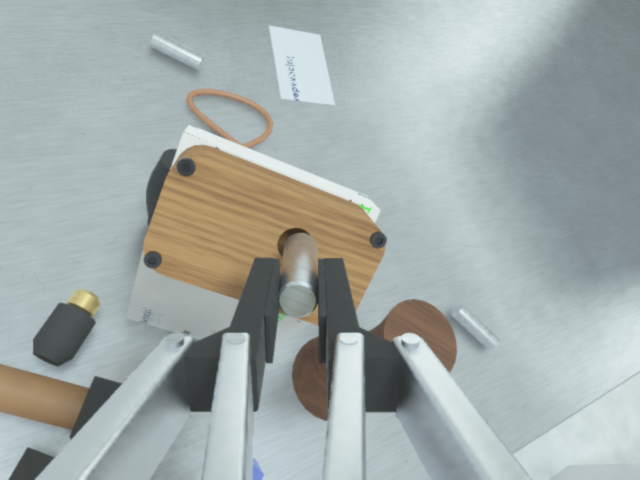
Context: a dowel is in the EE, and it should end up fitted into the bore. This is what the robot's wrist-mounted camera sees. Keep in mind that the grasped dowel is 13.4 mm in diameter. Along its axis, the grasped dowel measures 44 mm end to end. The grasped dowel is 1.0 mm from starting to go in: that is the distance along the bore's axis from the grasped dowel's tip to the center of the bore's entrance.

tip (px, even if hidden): (300, 247)
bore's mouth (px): (295, 244)
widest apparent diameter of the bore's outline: 36 px
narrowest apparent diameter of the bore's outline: 33 px
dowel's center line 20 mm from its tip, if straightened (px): (306, 266)
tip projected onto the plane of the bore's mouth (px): (300, 246)
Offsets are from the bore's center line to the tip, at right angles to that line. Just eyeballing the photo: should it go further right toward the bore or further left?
It should go further left.
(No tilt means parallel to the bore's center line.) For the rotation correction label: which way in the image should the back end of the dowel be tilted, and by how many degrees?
Right, 8°
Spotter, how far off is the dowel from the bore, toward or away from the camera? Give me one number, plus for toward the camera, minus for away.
-1 mm
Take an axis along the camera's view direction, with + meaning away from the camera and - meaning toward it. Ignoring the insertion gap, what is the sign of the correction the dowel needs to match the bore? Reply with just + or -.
-
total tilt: 8°
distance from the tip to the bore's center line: 2 mm
